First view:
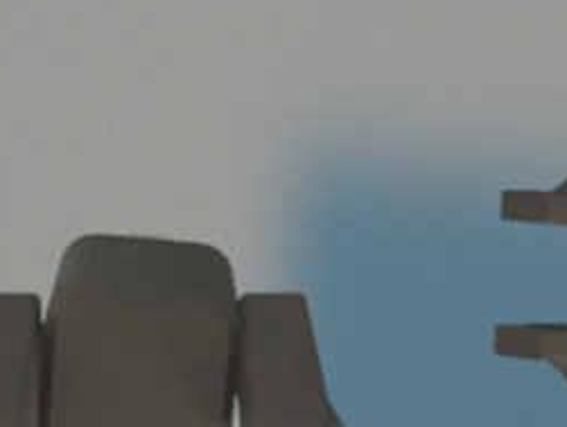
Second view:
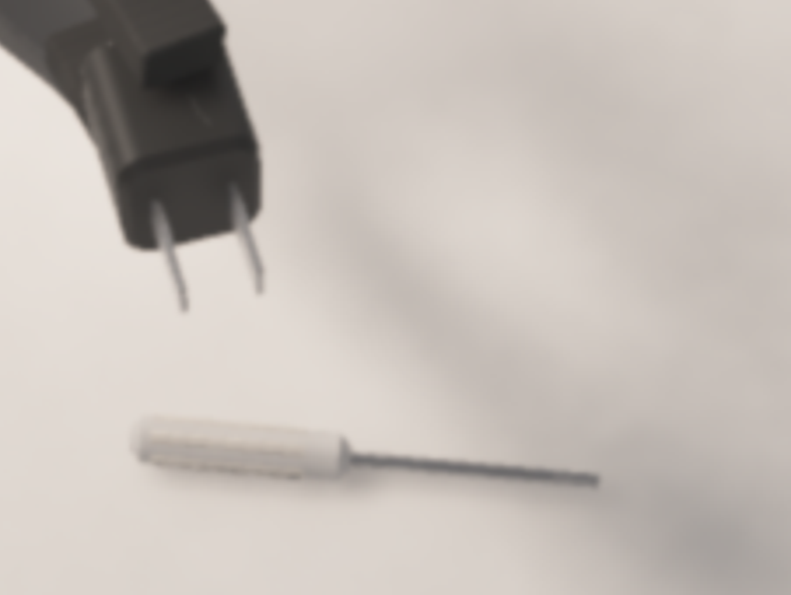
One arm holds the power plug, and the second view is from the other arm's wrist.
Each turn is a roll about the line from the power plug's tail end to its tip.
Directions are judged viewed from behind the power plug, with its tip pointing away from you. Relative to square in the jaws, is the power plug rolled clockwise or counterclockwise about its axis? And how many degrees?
Clockwise, 5°
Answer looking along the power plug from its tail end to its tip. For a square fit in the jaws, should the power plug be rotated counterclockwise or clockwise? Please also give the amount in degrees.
Counterclockwise, 5°
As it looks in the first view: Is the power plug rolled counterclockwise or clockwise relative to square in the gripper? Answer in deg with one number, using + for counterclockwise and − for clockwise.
-5
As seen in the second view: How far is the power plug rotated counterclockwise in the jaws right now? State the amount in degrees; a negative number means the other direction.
5
